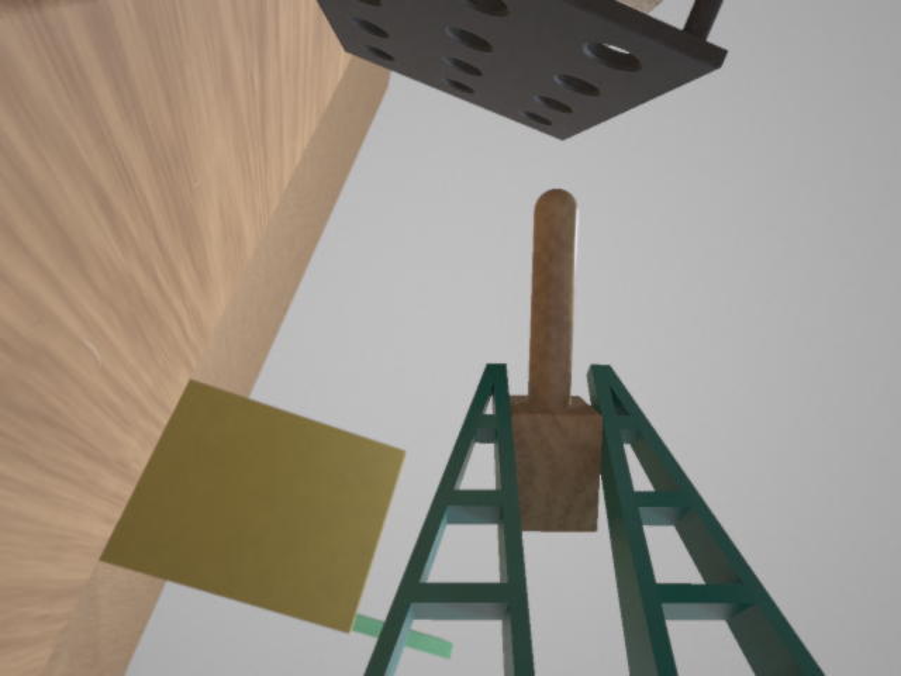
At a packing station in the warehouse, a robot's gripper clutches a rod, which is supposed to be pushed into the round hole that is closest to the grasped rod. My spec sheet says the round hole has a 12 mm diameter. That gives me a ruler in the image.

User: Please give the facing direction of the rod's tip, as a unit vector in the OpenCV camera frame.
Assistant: [0.02, -0.99, -0.12]
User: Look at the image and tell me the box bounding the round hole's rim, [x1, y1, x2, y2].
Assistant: [585, 44, 639, 70]
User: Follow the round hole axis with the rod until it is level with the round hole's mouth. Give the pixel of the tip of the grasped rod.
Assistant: (608, 61)
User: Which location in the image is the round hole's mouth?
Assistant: (612, 57)
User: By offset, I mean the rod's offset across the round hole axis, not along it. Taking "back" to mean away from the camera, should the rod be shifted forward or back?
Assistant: forward
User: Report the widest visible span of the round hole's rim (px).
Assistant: 57 px
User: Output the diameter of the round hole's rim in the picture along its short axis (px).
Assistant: 19 px
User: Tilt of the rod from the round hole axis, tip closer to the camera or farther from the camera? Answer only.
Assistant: Farther
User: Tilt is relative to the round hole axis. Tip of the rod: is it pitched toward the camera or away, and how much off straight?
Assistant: Away, 3°
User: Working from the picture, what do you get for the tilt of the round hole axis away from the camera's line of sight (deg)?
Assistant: 73°
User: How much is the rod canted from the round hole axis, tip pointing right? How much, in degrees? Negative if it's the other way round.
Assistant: -20
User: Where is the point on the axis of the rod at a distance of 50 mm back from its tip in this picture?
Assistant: (548, 404)
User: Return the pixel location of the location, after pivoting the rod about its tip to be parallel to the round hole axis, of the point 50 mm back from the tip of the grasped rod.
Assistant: (477, 386)
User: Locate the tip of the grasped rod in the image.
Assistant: (556, 189)
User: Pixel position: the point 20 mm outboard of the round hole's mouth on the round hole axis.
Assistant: (574, 150)
